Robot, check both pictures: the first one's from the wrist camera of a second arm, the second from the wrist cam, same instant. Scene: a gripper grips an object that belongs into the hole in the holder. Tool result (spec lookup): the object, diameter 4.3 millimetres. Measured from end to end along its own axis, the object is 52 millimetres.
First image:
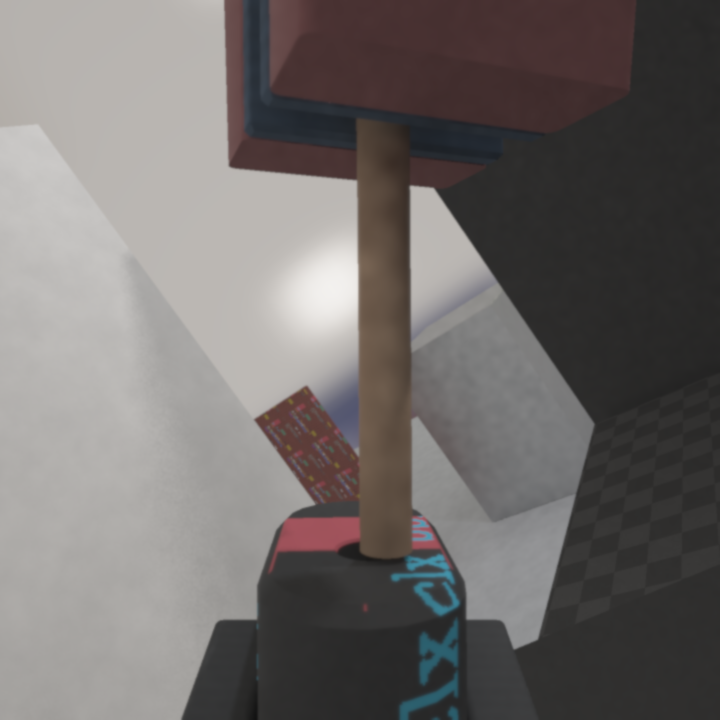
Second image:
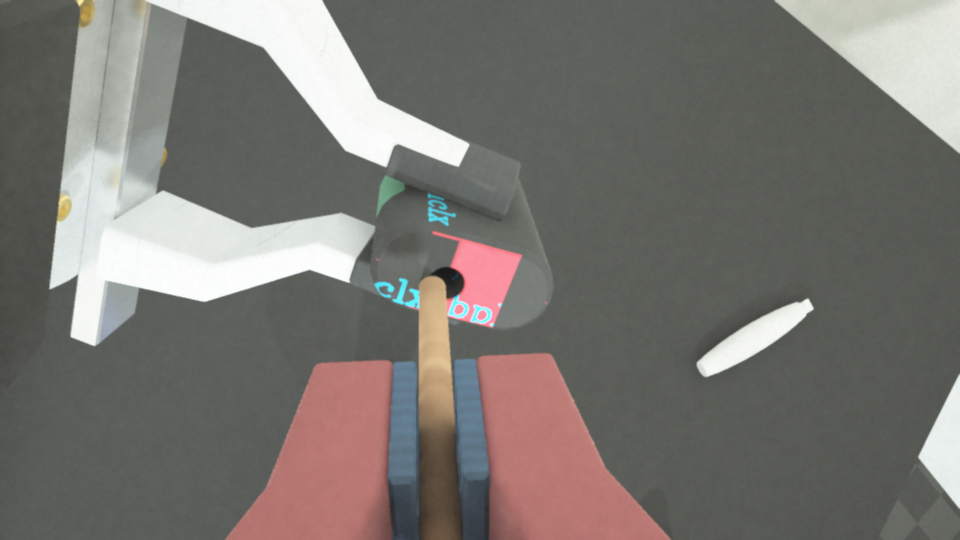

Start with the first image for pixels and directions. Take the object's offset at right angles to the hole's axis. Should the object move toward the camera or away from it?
away

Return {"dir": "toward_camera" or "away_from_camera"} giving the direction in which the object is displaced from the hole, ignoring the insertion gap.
{"dir": "toward_camera"}

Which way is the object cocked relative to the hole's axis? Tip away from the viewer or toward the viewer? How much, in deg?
0°
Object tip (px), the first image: x=386, y=549
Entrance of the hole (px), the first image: x=372, y=548
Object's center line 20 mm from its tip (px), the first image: x=384, y=302
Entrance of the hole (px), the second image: x=446, y=284
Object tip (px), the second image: x=432, y=287
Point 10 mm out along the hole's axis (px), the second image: x=448, y=317
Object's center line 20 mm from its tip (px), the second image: x=434, y=362
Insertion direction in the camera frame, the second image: [-0.08, -0.48, 0.87]
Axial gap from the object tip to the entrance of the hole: 1 mm
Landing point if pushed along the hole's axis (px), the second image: x=432, y=286
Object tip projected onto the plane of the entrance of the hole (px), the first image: x=386, y=556
